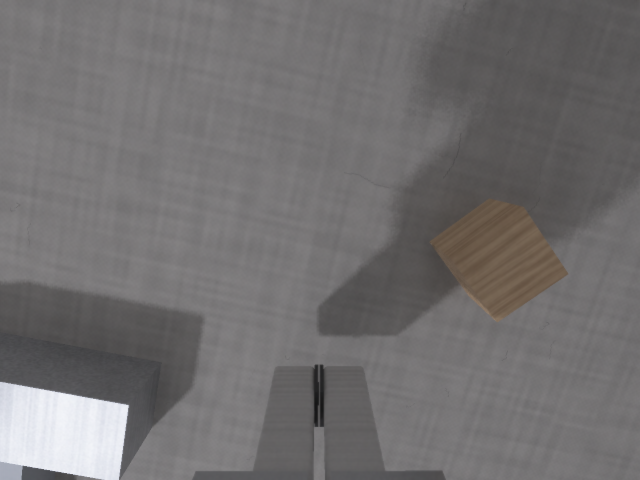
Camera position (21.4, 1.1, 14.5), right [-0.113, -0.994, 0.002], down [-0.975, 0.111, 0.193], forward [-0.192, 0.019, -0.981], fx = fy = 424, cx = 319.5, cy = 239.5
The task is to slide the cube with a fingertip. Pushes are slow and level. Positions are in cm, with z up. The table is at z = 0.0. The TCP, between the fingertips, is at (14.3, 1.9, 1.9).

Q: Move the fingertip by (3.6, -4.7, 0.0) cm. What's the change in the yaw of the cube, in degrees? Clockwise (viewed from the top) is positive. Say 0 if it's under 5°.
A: 26

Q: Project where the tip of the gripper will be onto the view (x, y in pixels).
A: (460, 258)

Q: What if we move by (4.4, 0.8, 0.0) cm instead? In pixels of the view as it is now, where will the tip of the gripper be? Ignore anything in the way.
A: (275, 251)
